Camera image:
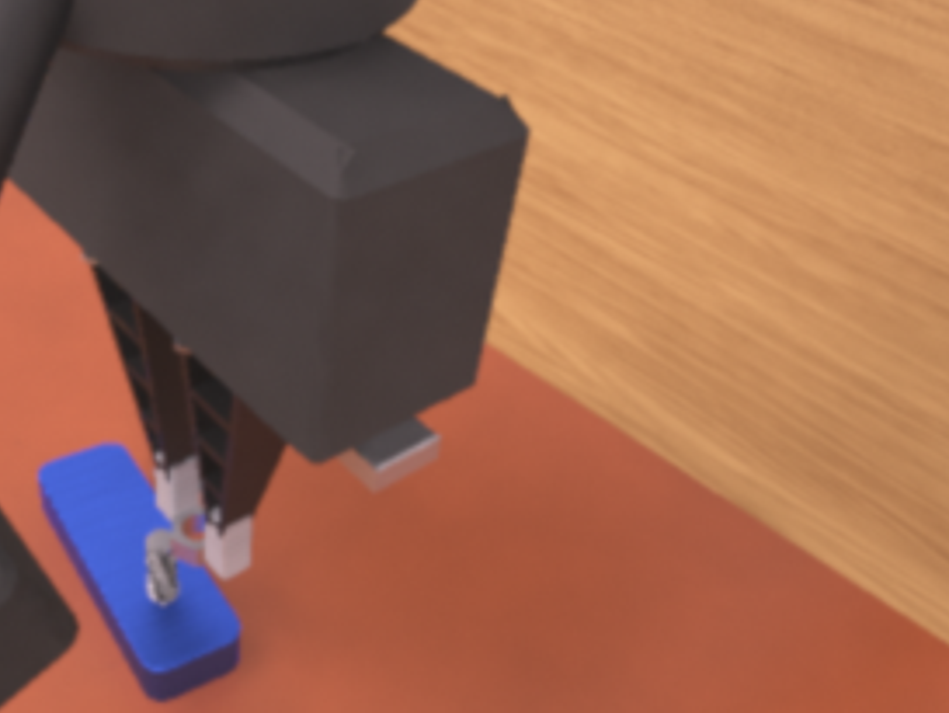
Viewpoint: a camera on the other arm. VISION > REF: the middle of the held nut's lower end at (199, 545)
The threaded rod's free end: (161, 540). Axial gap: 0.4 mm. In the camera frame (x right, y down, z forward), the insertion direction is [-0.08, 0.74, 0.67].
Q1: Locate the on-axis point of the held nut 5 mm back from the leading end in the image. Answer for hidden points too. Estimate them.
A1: (198, 532)

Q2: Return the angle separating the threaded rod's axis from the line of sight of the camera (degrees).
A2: 41°

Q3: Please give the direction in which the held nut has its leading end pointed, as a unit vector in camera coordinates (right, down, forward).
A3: [-0.03, 0.74, 0.67]

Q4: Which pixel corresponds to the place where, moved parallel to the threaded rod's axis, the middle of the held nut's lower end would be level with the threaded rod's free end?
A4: (199, 546)

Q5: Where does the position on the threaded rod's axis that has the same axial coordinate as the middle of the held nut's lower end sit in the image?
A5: (161, 538)

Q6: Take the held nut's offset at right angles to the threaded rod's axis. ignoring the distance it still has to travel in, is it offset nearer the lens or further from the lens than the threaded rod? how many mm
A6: nearer the lens, 2.7 mm

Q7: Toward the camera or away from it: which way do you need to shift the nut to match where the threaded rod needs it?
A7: Away

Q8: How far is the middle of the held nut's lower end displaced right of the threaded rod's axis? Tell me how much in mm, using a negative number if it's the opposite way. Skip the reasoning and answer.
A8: 9.4

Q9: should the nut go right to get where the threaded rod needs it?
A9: no

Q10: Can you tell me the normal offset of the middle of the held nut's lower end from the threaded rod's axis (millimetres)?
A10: 9.8 mm
